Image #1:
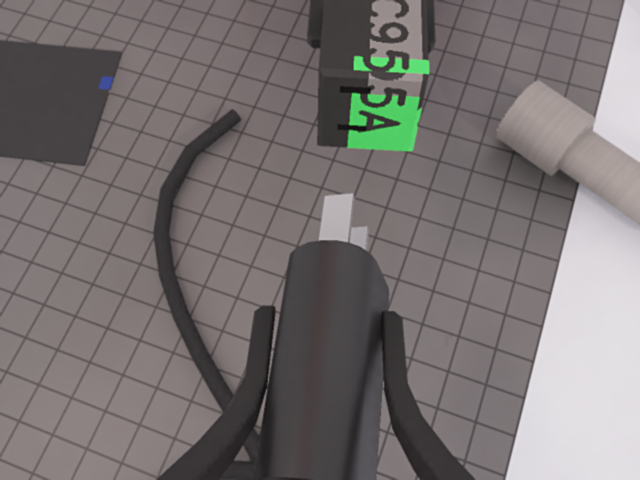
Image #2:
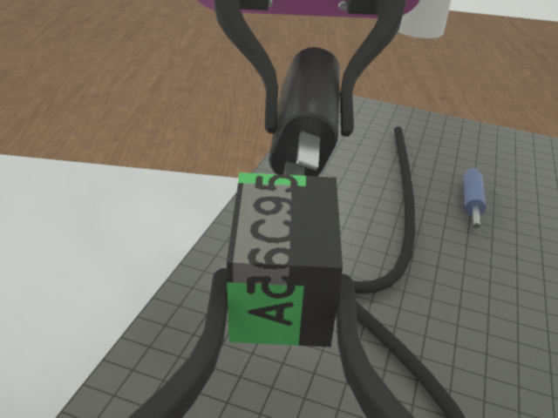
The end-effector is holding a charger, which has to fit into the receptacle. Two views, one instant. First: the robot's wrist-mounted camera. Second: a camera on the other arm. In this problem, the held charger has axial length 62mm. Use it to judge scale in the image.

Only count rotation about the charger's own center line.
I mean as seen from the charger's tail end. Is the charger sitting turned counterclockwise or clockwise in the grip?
counterclockwise
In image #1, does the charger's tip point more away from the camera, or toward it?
away
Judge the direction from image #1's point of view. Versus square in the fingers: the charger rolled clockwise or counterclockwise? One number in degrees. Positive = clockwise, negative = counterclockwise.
-18
